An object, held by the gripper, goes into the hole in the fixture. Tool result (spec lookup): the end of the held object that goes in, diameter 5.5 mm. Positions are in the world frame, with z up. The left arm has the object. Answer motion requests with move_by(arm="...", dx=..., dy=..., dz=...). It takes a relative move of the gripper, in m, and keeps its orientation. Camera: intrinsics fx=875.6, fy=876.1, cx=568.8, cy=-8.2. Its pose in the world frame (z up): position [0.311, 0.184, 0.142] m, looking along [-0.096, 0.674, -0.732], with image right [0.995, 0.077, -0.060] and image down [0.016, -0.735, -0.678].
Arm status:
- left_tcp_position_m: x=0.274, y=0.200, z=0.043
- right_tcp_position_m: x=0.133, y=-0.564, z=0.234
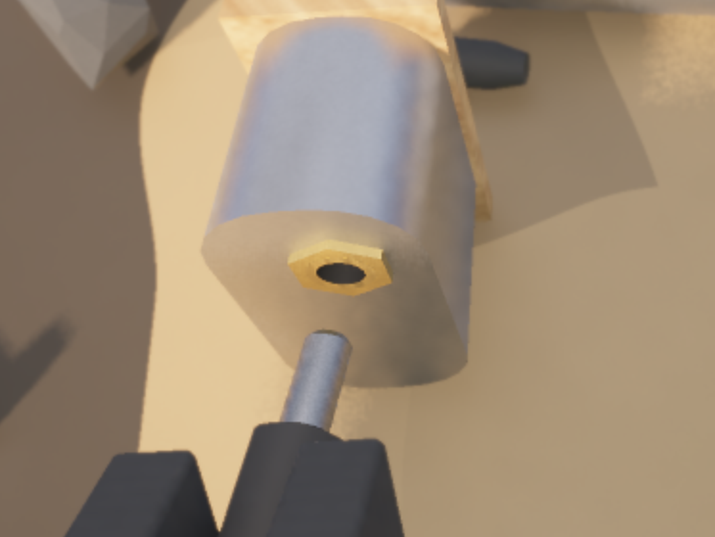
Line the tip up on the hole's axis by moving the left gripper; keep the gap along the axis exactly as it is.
move_by(arm="left", dx=0.000, dy=0.000, dz=0.000)
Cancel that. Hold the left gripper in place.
move_by(arm="left", dx=0.000, dy=0.000, dz=0.000)
